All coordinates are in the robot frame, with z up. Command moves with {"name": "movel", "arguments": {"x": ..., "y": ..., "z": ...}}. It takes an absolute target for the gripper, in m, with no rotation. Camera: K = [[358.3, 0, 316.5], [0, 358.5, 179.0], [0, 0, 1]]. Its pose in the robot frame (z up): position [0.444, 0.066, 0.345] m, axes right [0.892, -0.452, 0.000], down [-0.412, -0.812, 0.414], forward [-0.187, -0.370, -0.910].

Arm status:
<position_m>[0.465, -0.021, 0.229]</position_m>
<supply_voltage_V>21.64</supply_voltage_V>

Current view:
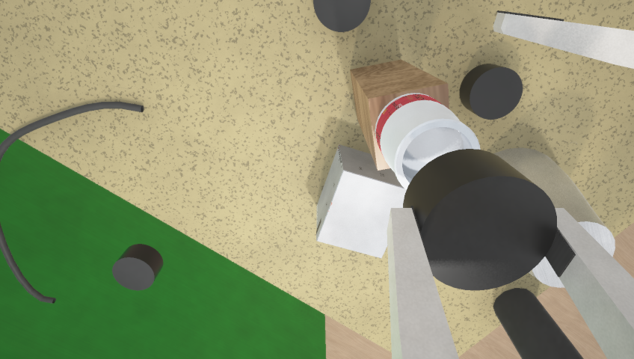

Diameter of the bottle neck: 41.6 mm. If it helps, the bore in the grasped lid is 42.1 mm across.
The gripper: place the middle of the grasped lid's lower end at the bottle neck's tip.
{"name": "movel", "arguments": {"x": 0.468, "y": -0.017, "z": 0.196}}
